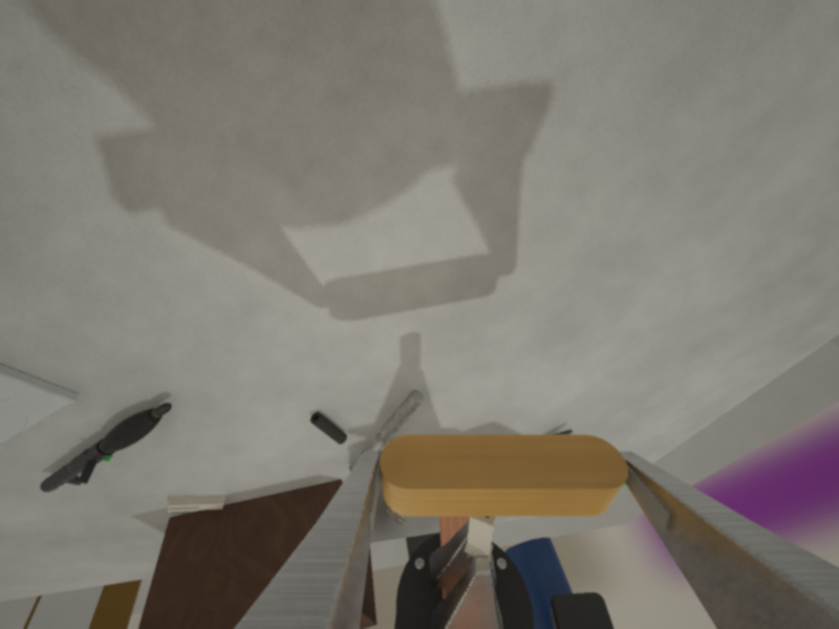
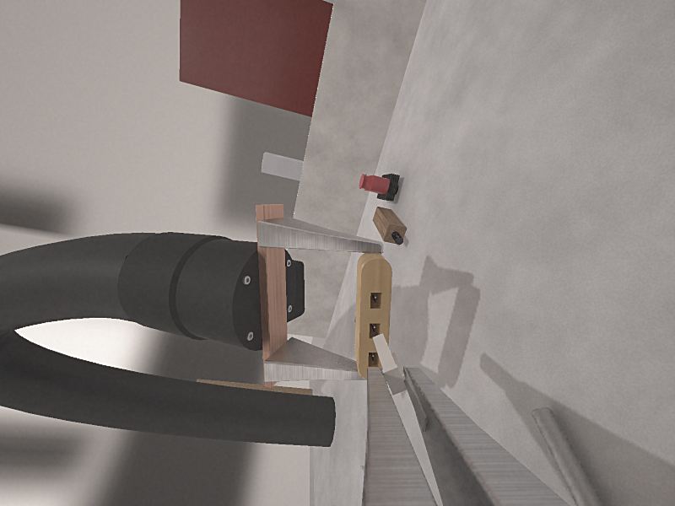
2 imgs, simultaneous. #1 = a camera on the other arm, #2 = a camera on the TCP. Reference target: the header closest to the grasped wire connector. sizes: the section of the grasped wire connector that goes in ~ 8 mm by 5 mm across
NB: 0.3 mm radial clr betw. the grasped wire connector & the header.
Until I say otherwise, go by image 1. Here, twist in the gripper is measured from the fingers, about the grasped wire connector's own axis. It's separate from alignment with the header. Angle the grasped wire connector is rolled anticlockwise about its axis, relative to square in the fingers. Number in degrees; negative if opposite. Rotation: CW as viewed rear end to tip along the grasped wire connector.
+24
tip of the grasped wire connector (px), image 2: (380, 342)
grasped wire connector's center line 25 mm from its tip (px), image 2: (392, 374)
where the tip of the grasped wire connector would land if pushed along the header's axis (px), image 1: (489, 488)
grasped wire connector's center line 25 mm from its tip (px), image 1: (479, 545)
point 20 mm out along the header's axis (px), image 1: (473, 518)
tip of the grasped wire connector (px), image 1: (483, 514)

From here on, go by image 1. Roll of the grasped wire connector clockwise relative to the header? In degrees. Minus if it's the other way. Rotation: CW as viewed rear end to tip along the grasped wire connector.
-24
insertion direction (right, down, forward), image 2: [-0.02, -0.20, 0.98]
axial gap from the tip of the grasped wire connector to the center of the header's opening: 17.3 mm
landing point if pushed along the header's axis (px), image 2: (374, 325)
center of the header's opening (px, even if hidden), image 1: (479, 488)
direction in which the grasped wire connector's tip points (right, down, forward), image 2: [-0.02, -0.16, 0.99]
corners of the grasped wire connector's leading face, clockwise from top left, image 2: (372, 337), (382, 332), (389, 348), (378, 352)
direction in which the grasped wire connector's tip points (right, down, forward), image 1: [-0.04, -0.81, -0.59]
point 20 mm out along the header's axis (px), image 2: (381, 352)
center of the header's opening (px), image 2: (374, 330)
